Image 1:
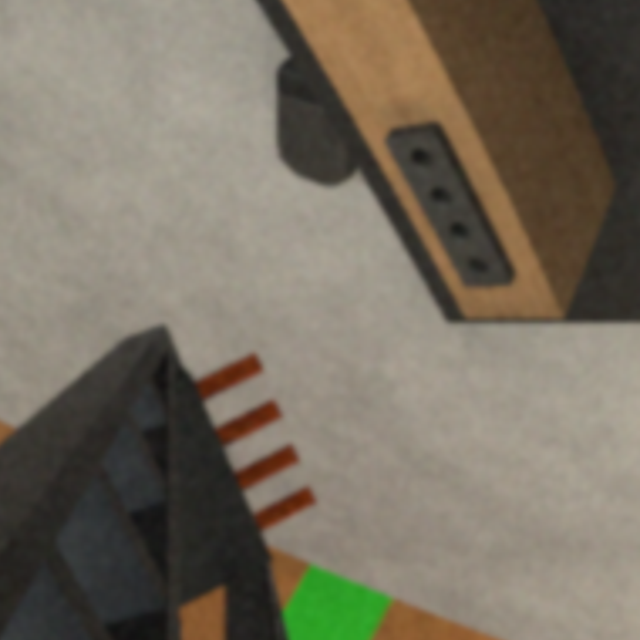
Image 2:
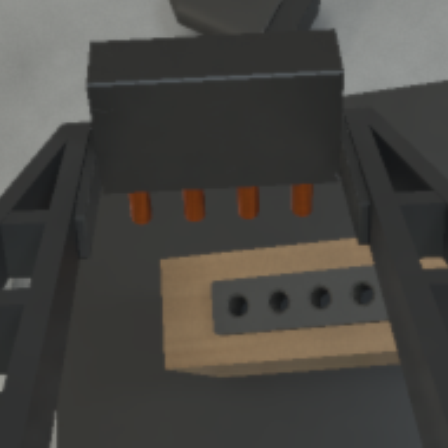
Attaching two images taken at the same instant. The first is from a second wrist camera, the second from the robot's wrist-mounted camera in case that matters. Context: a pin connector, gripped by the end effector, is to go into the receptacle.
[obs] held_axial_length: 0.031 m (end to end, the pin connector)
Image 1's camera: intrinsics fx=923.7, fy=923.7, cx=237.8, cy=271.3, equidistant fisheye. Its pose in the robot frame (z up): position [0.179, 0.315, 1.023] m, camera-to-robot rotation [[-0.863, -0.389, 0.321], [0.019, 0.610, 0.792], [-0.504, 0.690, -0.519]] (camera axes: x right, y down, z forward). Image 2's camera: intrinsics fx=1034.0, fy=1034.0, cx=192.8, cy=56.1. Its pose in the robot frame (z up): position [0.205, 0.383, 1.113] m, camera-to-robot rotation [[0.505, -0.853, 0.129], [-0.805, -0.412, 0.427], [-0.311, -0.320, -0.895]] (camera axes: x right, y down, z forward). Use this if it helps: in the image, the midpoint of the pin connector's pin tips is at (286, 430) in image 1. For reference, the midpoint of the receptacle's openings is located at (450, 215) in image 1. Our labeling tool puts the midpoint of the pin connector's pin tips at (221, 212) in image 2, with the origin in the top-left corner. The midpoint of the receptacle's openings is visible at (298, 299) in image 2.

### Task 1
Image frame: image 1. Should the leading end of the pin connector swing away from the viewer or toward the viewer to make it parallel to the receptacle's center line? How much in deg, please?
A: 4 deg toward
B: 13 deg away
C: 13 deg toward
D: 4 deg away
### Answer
B

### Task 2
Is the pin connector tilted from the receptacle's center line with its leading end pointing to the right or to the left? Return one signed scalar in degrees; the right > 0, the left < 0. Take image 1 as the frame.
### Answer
31

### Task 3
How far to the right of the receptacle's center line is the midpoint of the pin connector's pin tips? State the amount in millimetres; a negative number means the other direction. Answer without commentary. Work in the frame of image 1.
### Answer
-4.9

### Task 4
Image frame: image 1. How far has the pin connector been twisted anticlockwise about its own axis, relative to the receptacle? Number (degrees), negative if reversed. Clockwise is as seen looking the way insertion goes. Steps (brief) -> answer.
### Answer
Across its leading end, its midline runs from (255, 353) to (314, 501)
Matched to the receptacle, that would run from (257, 355) to (312, 498)
So it's rolled about 4° anticlockwise
So: 4

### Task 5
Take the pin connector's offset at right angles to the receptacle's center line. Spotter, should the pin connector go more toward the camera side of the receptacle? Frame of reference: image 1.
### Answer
Yes

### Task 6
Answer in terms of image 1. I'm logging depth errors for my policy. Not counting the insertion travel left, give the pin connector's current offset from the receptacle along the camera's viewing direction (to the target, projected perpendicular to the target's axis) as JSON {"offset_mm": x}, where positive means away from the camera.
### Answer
{"offset_mm": 6.1}

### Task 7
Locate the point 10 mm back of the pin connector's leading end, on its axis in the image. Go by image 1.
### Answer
(226, 461)

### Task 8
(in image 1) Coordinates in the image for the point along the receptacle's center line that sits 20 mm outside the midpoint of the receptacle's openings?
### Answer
(403, 298)

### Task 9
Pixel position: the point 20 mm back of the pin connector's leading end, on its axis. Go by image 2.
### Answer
(216, 116)

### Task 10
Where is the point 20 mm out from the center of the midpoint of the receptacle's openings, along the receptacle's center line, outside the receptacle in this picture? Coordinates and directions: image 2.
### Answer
(273, 286)

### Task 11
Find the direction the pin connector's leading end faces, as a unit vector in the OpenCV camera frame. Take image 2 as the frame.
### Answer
[0.05, 0.76, 0.65]

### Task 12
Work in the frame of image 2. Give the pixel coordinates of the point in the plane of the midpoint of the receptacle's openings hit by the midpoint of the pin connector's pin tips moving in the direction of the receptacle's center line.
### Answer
(292, 258)

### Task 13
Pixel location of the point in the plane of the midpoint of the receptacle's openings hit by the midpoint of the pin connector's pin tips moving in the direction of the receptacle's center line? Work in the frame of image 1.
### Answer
(414, 221)
